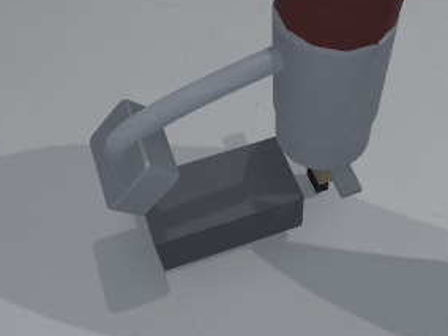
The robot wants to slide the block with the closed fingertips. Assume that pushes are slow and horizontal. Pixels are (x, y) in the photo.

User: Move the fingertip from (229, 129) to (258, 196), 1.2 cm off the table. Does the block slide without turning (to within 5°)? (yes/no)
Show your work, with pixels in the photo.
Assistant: In the photo, it goes mostly down.
The center of mass is at (220, 202). Projected to the push's height, it's at (221, 208).
The push's line passes right of the center of mass.
Pushing down, right of the center of mass, turns it clockwise.
Answer: no
